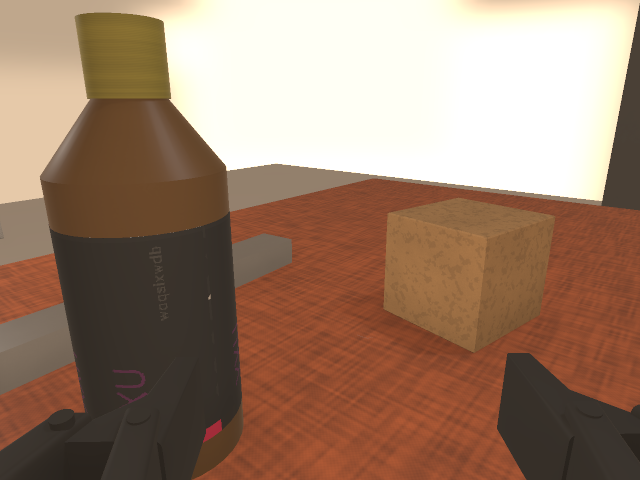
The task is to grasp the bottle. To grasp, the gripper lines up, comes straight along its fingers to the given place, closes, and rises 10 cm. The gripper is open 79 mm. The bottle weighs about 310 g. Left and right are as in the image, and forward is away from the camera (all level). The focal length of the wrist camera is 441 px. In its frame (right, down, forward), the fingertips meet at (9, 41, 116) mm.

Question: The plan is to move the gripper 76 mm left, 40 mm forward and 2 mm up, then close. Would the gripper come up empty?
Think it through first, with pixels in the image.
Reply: Open fingertips: (12, 318) and (241, 316)
Their height above the table: 72 mm
Way in: clear.
The fingers overlap it by 4 mm from their tips.
They meet a corner or a slope.
That's too steep for friction to hold.
Answer: Yes.
